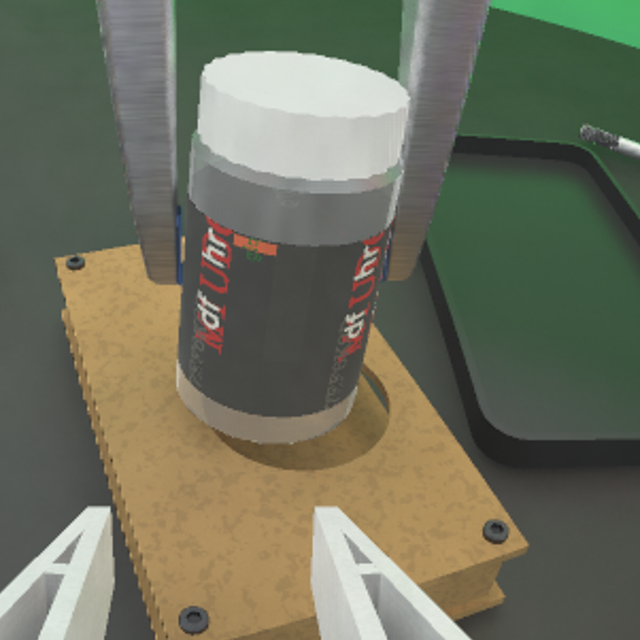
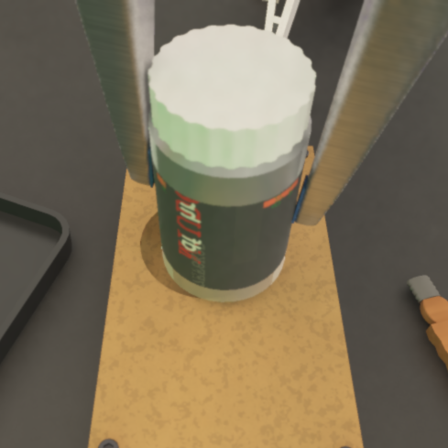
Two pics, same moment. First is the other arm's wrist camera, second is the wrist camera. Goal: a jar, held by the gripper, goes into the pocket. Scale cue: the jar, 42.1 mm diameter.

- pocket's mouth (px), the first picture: (297, 400)
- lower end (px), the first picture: (264, 389)
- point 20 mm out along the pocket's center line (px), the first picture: (303, 334)
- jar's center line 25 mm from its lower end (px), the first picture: (277, 300)
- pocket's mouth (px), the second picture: (203, 244)
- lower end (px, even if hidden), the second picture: (223, 252)
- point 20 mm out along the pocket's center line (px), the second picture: (208, 207)
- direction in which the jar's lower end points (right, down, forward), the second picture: [-0.01, 0.60, 0.80]
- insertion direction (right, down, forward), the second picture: [-0.10, 0.63, 0.77]
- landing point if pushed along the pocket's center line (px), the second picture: (222, 255)
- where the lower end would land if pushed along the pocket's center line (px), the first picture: (264, 395)

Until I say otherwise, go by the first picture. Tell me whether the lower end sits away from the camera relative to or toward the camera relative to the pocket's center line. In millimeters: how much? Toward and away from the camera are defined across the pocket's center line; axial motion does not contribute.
1 mm away

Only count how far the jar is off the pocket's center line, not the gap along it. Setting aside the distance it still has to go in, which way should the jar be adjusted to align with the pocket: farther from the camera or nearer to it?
Nearer

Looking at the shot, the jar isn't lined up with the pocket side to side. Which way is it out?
Left

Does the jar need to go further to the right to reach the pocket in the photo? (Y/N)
Y

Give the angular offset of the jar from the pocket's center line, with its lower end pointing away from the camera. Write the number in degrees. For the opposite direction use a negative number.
-4

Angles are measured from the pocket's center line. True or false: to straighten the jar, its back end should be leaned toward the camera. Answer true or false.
true

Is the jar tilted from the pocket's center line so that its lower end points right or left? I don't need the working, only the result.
left

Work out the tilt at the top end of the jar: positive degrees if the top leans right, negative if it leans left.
+4°

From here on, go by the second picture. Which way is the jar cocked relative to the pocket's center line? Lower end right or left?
right

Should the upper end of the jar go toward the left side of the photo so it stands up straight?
No
